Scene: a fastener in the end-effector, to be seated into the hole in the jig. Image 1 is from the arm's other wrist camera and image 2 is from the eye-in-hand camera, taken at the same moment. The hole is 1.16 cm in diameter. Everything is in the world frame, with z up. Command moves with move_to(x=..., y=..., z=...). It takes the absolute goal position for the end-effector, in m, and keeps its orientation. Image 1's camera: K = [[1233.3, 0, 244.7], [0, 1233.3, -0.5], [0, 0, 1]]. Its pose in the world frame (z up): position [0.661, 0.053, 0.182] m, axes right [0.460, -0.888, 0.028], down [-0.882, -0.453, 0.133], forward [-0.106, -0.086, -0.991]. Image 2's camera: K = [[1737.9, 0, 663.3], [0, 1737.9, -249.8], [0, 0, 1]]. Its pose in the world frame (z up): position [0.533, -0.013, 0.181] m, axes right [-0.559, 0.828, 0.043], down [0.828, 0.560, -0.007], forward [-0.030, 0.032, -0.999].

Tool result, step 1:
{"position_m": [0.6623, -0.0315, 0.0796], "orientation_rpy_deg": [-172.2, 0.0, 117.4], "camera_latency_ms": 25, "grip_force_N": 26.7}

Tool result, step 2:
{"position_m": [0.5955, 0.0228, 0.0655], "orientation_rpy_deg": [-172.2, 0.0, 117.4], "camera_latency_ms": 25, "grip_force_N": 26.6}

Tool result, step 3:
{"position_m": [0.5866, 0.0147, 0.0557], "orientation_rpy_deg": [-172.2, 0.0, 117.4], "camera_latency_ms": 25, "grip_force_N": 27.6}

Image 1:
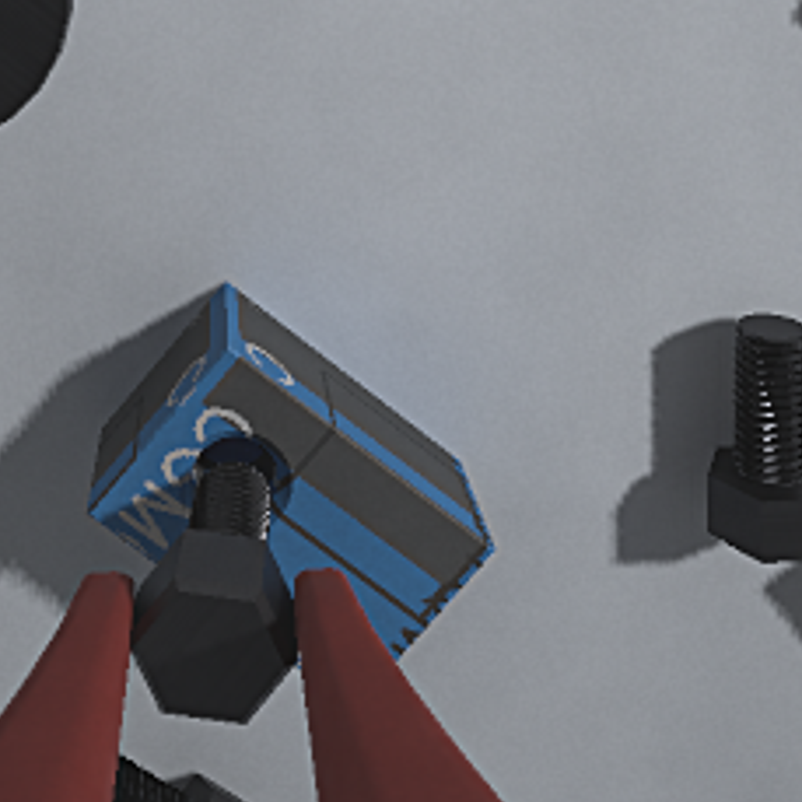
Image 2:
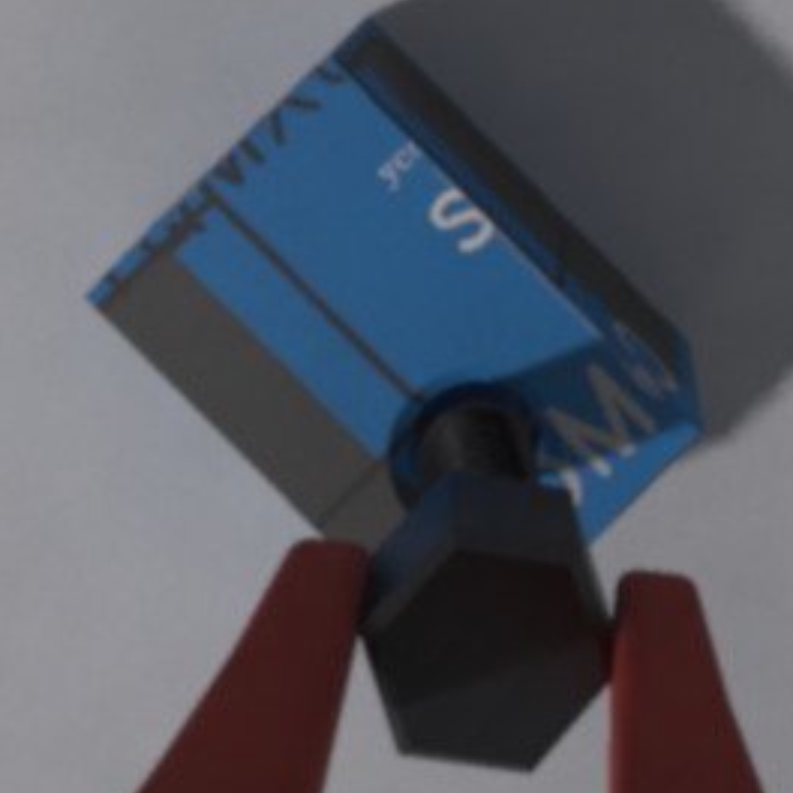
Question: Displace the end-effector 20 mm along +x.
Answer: move_to(x=0.6066, y=0.0147, z=0.0557)
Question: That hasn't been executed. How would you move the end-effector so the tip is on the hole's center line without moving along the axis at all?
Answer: move_to(x=0.5872, y=0.0147, z=0.0557)
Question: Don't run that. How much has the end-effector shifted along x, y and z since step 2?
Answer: [-0.0089, -0.0081, -0.0098]
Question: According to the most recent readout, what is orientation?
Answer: [-172.2, 0.0, 117.4]
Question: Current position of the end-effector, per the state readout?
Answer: [0.5866, 0.0147, 0.0557]
